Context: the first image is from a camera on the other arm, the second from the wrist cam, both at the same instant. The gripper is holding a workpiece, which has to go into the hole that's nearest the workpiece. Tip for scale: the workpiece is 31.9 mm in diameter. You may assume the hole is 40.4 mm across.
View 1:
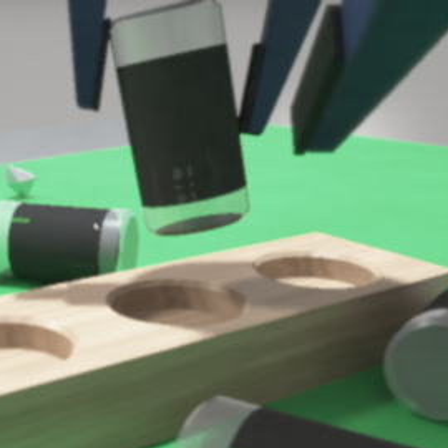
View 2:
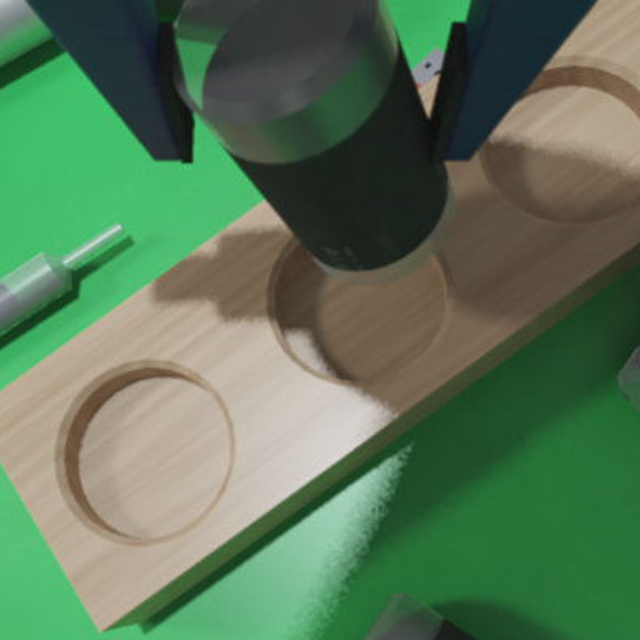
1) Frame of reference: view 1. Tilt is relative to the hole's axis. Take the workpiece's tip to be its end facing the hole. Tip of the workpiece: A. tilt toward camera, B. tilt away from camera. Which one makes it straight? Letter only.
B

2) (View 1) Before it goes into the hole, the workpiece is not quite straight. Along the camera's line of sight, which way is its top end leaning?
Away from the camera

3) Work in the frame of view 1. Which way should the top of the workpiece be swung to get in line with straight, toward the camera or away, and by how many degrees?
Toward the camera, 3°

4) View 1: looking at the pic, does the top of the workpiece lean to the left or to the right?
left

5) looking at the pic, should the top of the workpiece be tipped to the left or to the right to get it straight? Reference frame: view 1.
right

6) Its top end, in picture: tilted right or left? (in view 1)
left

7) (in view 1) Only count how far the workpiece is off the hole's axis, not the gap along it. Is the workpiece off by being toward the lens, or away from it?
Away from the lens, 10 mm.

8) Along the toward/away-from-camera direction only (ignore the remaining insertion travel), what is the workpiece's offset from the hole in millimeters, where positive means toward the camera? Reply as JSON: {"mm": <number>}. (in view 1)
{"mm": -10}

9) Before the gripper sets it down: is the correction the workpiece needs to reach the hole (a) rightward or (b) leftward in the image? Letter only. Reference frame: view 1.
b

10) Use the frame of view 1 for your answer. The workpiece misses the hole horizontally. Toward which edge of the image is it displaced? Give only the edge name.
right

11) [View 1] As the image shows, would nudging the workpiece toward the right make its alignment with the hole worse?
Yes
